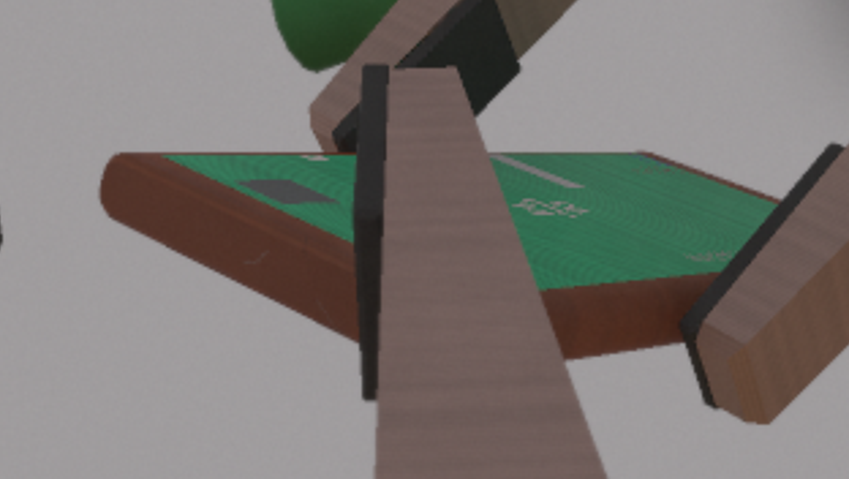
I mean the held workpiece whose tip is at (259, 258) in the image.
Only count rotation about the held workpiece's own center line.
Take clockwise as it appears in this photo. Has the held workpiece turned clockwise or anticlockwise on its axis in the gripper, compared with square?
Anticlockwise

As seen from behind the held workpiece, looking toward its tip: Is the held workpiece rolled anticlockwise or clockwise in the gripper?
Clockwise

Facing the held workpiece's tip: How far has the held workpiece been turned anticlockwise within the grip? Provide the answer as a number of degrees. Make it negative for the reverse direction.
5
